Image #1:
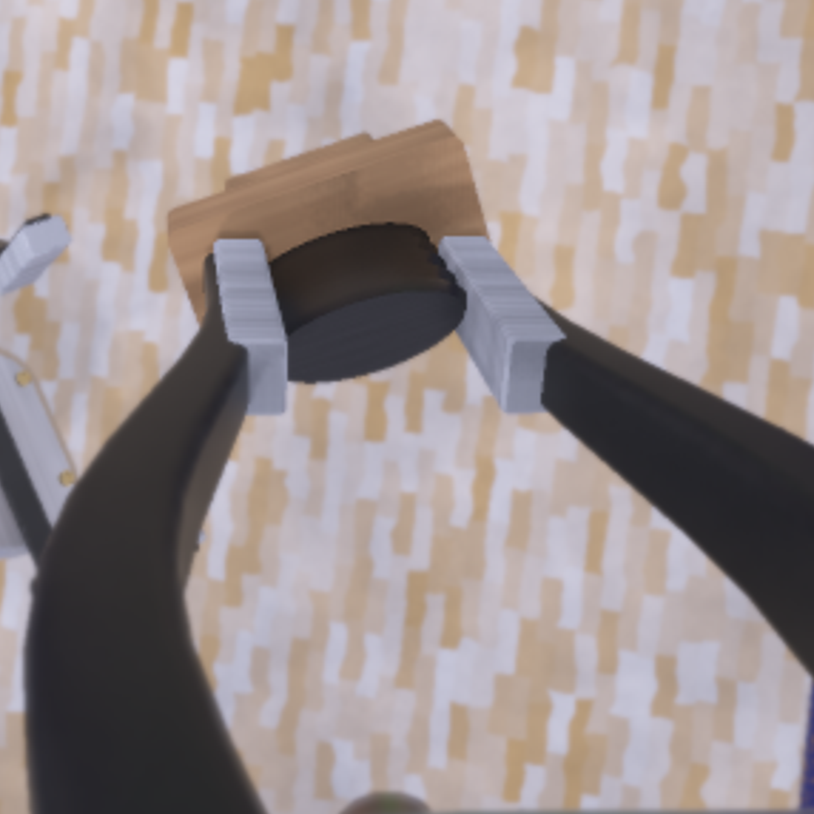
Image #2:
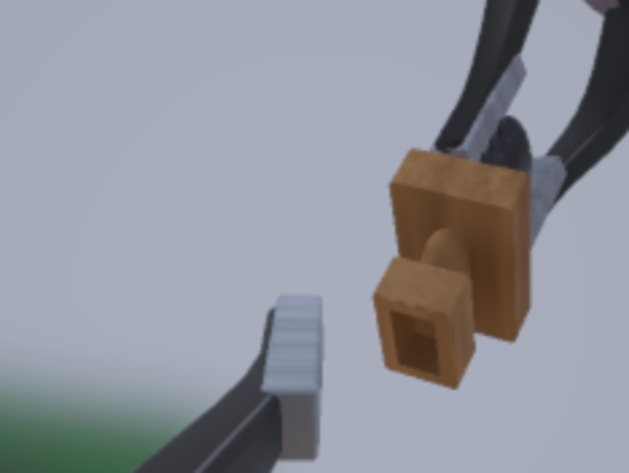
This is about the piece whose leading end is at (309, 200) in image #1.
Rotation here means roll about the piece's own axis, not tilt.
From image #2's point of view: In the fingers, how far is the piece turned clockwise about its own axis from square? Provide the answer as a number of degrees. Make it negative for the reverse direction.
+18.9
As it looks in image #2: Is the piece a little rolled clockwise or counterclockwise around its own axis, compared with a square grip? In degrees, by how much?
Clockwise, 18.9°
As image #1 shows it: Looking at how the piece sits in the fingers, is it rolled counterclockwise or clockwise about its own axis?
Counterclockwise
